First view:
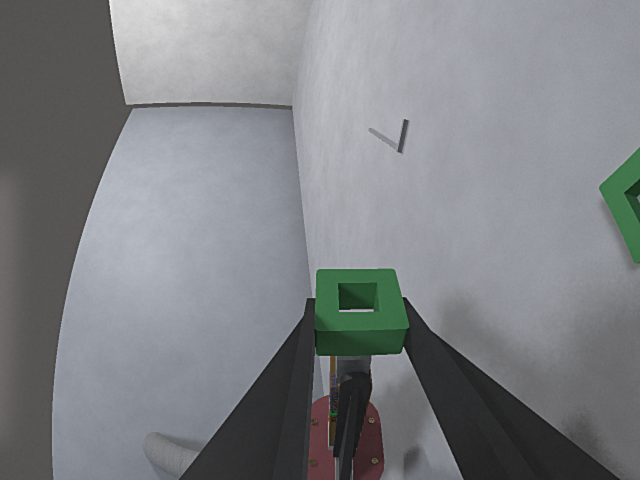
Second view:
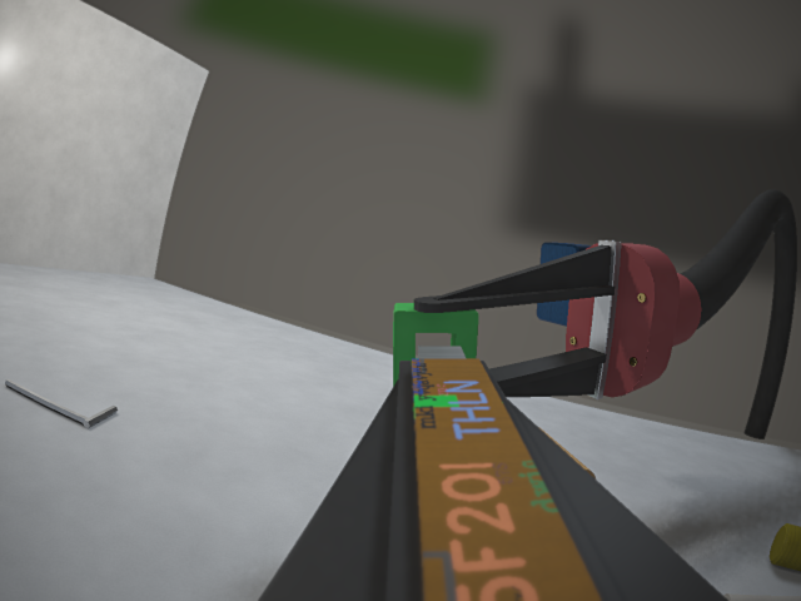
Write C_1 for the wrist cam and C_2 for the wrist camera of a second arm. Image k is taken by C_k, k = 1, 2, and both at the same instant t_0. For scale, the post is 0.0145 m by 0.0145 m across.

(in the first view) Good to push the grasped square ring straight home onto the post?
Yes. It's lined up and straight, so slide it straight on.
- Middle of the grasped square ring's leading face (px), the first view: (356, 323)
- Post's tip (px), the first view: (353, 346)
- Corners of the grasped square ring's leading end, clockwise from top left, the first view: (316, 295), (390, 294), (402, 354), (315, 356)
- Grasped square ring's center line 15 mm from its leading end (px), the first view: (359, 296)
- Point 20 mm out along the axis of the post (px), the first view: (356, 315)
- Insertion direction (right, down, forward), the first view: [0.01, 0.83, 0.56]
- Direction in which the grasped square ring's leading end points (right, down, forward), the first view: [0.01, 0.83, 0.56]
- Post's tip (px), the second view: (438, 365)
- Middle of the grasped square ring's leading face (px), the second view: (435, 352)
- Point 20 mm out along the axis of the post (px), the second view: (434, 348)
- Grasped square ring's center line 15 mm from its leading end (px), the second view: (432, 341)
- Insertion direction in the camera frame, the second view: [-0.01, 0.19, -0.98]
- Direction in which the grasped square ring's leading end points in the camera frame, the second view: [-0.01, 0.19, -0.98]
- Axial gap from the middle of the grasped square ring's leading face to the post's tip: 15.4 mm
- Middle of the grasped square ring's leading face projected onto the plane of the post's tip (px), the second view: (438, 366)
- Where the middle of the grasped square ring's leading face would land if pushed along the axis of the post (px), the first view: (354, 346)
